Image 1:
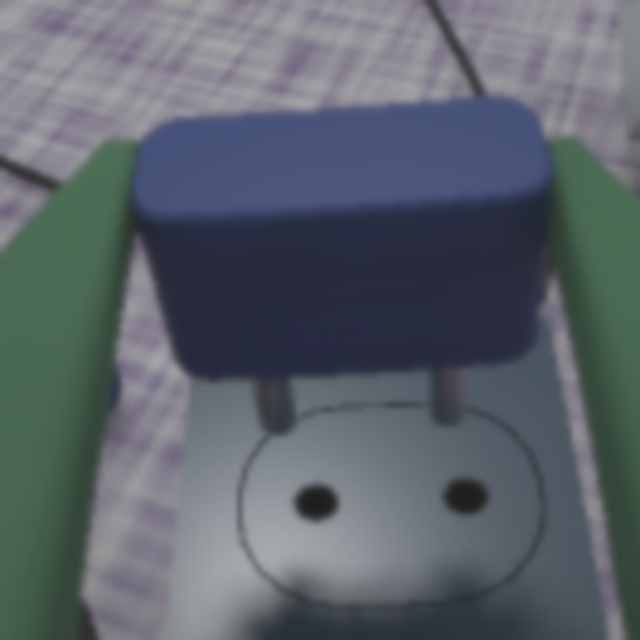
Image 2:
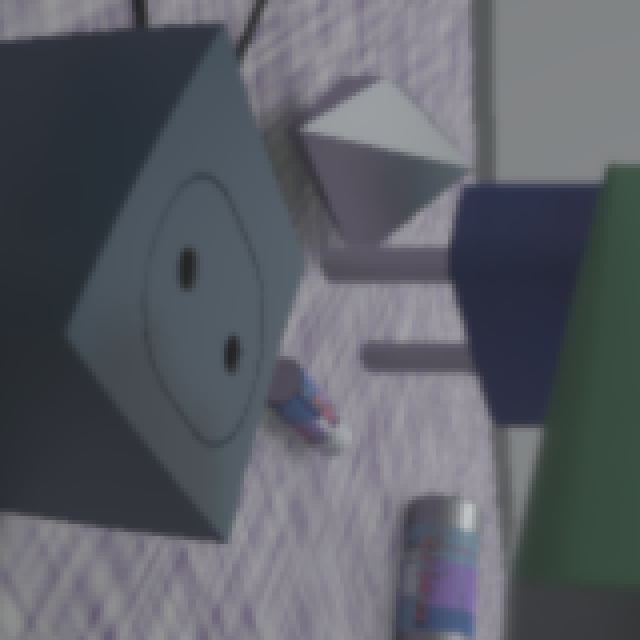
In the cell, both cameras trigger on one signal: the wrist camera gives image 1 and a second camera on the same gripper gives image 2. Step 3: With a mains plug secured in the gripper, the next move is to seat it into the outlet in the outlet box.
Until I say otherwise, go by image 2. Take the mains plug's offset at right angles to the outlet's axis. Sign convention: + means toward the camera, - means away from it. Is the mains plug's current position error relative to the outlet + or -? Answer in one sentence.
The error is +.

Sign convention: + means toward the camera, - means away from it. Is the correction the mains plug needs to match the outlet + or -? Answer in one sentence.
The correction is -.

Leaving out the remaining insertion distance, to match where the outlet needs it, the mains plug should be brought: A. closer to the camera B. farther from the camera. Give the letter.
B

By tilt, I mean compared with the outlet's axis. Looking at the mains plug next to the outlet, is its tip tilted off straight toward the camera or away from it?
Its tip is tilted off away from the camera.

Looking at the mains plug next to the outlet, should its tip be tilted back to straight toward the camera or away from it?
Its tip should be tilted back toward the camera.
